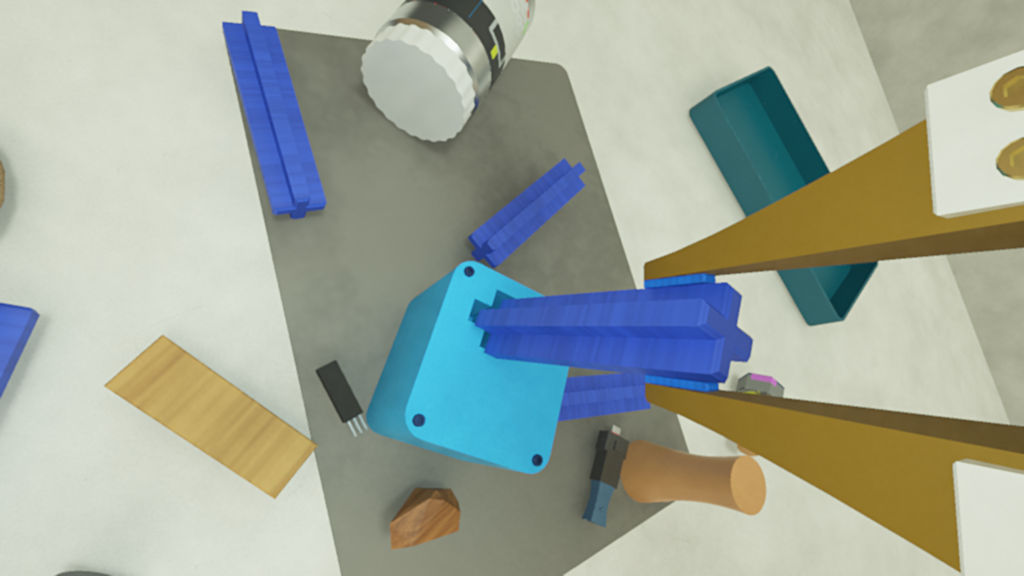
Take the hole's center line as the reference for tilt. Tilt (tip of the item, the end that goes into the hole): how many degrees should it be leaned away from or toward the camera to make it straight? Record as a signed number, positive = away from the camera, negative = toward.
3°
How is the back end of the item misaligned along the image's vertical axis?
Tilted down
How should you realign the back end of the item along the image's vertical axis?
Tilt it up
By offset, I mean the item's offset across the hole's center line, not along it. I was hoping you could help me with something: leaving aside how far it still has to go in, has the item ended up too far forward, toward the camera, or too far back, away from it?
forward
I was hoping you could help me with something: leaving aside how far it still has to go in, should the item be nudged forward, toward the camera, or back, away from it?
back
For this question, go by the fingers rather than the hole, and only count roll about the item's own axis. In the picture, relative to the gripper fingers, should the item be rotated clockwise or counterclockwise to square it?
It should be rotated counterclockwise.
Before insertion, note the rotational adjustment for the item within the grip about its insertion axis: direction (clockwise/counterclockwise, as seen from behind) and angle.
Counterclockwise, 22°
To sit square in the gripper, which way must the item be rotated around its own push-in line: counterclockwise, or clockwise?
It must be rotated counterclockwise, by 22 degrees.
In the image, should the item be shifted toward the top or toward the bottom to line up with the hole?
Toward the top
